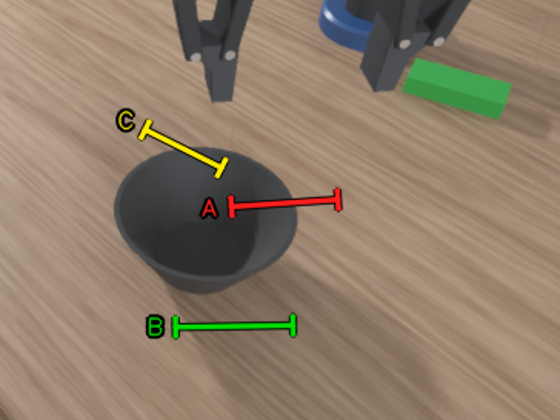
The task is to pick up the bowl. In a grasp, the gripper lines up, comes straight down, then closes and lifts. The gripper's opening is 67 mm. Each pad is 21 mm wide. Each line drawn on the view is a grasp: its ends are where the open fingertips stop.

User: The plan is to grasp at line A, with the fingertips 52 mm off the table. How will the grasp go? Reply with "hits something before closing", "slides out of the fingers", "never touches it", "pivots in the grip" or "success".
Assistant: never touches it
